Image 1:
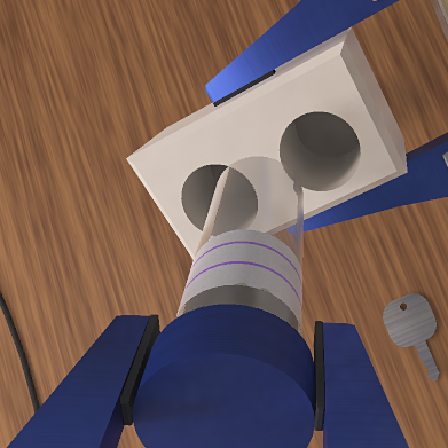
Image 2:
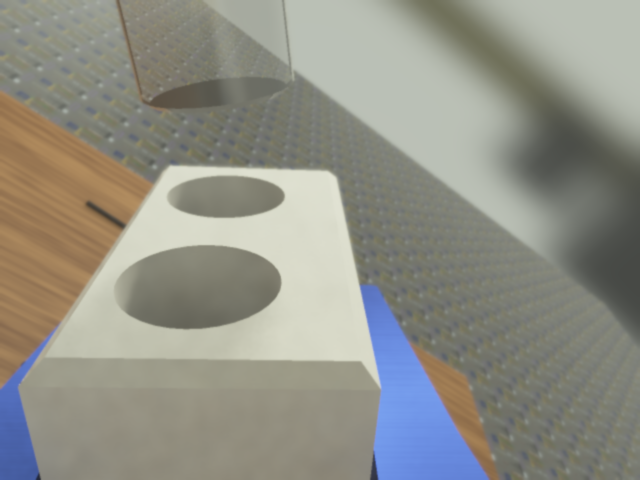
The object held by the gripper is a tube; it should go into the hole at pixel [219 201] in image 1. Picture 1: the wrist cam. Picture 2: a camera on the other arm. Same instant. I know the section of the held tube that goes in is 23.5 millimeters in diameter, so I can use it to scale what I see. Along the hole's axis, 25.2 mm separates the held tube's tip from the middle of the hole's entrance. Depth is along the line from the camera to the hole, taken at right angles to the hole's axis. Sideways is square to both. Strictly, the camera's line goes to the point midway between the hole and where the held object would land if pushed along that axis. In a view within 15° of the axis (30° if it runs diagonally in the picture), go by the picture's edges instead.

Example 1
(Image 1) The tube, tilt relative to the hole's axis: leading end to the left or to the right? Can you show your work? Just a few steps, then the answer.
Leading end at (260, 195)
50 mm back along its center line: (243, 304)
If it were straight, that would be at (213, 283)
The difference has a component of 36.9 px to the right
At about 5.08 px/mm, that's 36.9 / 5.08 = 7.3 mm
Its back end leans asin(7.3 / 50) = 8° that way, so its leading end points to the left
Answer: Left
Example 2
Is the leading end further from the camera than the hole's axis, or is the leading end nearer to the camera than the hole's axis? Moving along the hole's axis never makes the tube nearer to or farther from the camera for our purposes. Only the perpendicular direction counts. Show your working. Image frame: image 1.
Image 1: leading end at (260, 195), hole at (219, 201)
Image 2: leading end at (219, 93), hole at (226, 194)
Let g be the gap along the axis, d the offset away from image 1's camera, and s the offset to the right in image 1
s ≈ 8.9 mm
In image 1 it looks -7.4 mm out along the axis: 0.43 g + 0.9 d - 0.05 s = -7.4
In image 2 it looks 15.6 mm out along the axis: 0.93 g + 0.33 d - 0.14 s = 15.6
Solving: g = 25.1 mm, d = -19.7 mm
Answer: Nearer
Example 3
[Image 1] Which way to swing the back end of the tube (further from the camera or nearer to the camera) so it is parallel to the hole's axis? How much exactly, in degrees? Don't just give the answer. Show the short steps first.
Leading end at (260, 195)
50 mm back along its center line: (243, 304)
If it were straight, that would be at (213, 283)
The difference has a component of 5.1 px further from the camera
At about 4.33 px/mm, that's 5.1 / 4.33 = 1.2 mm
Its back end leans asin(1.2 / 50) = 1° that way, so its leading end points nearer to the camera
Answer: 1° nearer
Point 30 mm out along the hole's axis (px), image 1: (192, 240)
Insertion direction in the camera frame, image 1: [0.08, -0.44, 0.89]
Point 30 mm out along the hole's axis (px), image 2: (222, 44)
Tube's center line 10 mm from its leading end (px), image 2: (207, 24)
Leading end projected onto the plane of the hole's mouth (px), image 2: (223, 239)
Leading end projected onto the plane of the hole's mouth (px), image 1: (275, 167)
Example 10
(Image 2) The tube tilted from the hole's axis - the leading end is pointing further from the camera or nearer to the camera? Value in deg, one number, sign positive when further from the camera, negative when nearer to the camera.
2
